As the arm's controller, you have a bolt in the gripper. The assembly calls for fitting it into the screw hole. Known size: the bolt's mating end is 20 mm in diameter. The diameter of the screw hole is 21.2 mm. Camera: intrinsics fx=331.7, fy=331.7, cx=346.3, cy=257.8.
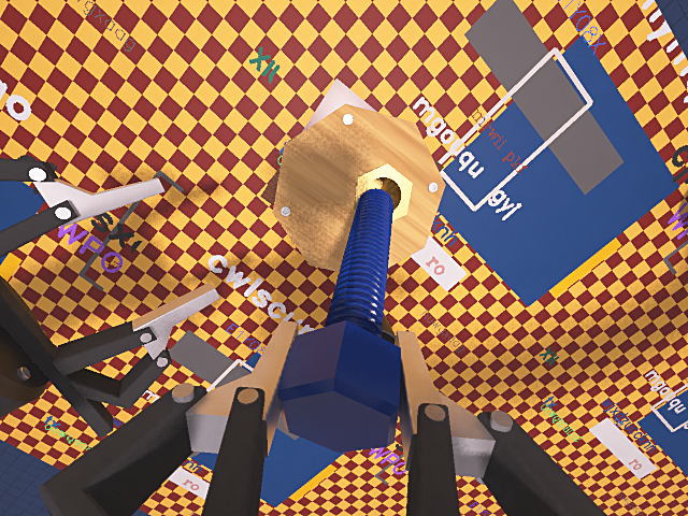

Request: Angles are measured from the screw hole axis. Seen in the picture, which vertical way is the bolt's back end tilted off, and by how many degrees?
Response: Down, 16.4°
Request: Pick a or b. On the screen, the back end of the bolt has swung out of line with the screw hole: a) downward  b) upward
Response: a
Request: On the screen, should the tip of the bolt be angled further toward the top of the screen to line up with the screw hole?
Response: No
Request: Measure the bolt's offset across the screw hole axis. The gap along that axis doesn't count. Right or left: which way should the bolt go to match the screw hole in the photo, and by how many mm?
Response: Right, 4 mm
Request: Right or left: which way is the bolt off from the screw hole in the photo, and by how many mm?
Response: Left, 4 mm
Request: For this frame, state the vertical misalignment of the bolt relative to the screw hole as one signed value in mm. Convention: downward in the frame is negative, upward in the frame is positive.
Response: -4 mm
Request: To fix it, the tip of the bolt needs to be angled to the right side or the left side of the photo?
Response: It needs to be angled to the left side.
